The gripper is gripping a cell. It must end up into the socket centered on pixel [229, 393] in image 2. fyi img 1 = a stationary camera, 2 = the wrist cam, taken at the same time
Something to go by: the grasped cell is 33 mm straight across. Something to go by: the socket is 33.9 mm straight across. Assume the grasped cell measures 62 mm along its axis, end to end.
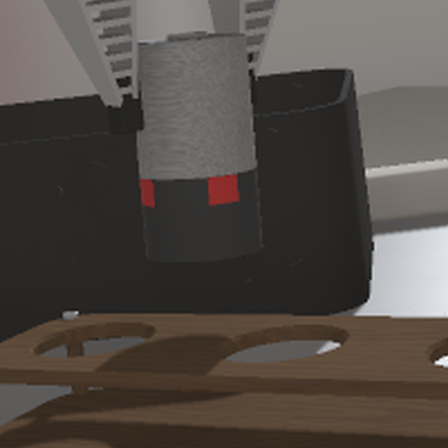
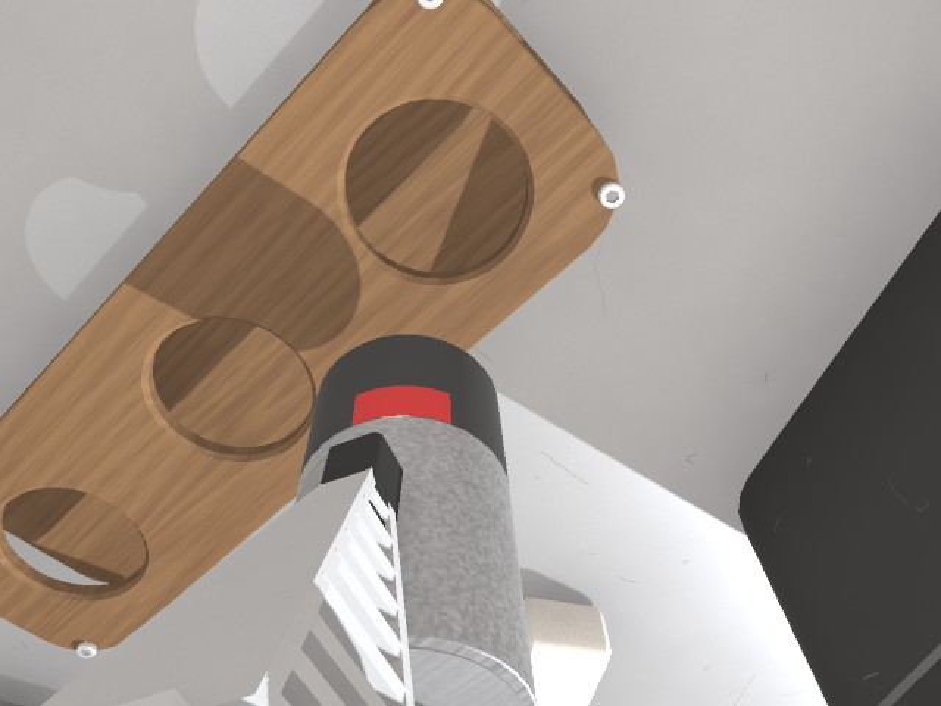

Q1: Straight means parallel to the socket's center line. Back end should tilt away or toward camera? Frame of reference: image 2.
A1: toward
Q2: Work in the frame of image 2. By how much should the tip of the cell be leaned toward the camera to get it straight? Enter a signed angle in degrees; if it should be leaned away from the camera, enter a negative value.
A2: -2.4°
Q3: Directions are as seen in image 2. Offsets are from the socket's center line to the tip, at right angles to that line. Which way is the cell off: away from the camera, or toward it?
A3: toward
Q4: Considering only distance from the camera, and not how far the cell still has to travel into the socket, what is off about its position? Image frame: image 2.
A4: It is too close to the camera
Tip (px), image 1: [204, 252]
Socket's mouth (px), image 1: [281, 343]
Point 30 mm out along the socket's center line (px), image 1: [268, 231]
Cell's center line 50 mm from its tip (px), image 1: [190, 76]
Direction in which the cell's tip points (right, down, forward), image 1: [0.08, 1.00, 0.04]
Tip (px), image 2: [408, 410]
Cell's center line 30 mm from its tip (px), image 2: [403, 531]
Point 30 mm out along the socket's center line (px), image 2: [187, 486]
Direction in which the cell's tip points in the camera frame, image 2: [-0.05, -0.54, 0.84]
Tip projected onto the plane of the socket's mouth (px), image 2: [412, 356]
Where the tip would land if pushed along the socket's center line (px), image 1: [213, 320]
